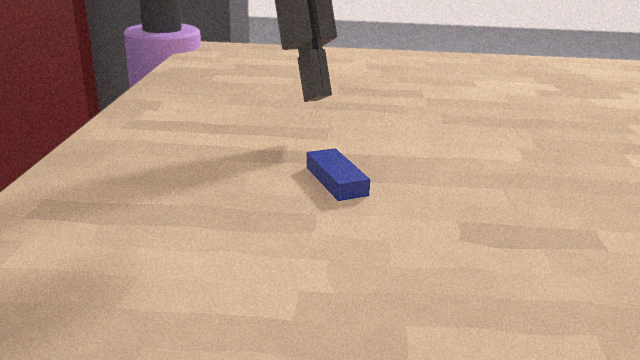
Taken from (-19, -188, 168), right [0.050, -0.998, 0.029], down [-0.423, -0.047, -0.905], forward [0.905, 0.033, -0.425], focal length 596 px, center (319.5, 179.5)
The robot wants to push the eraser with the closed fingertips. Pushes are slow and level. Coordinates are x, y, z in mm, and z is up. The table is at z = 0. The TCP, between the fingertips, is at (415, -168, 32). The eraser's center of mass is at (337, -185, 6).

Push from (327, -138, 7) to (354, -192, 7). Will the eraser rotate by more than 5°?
Yes.
